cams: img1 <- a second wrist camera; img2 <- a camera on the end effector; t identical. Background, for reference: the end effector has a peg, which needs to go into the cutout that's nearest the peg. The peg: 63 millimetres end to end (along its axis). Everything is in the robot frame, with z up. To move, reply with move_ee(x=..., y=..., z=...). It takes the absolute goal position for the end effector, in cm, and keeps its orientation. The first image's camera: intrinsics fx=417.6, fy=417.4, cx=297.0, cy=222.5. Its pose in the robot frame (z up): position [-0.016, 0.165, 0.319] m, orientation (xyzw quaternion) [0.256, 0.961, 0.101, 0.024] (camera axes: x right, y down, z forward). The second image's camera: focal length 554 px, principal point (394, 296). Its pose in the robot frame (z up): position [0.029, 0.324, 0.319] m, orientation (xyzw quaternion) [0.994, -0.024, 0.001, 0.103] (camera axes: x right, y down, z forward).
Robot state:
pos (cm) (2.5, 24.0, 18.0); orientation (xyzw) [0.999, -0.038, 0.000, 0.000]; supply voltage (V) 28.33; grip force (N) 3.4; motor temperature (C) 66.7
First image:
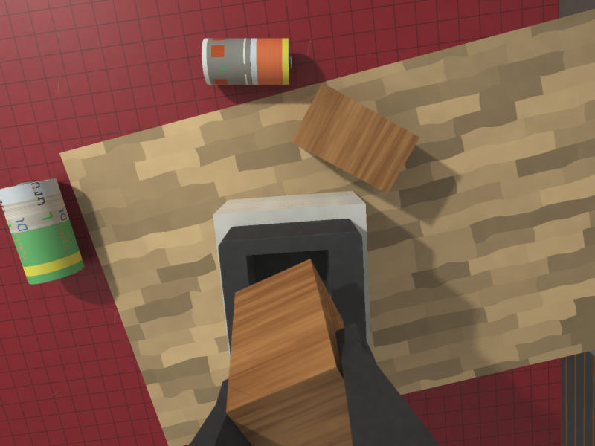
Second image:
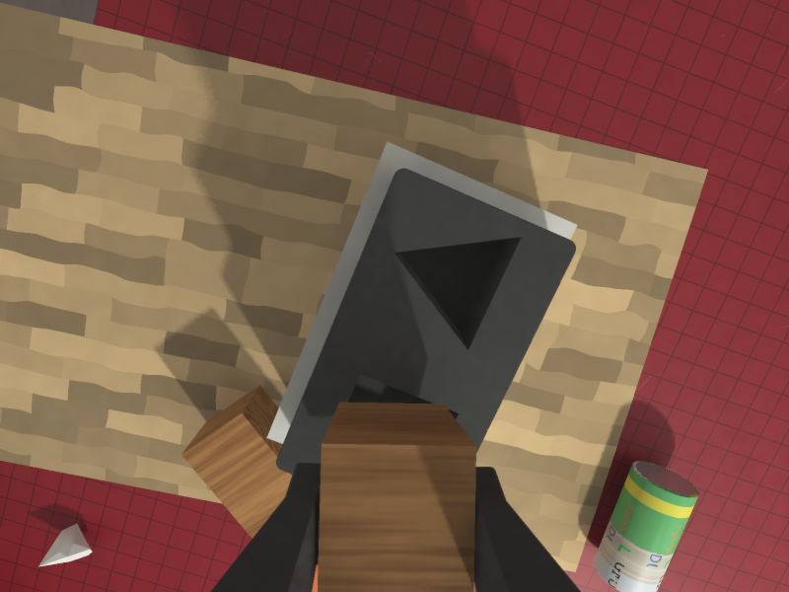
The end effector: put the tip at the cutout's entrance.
move_ee(x=2.4, y=23.9, z=16.5)
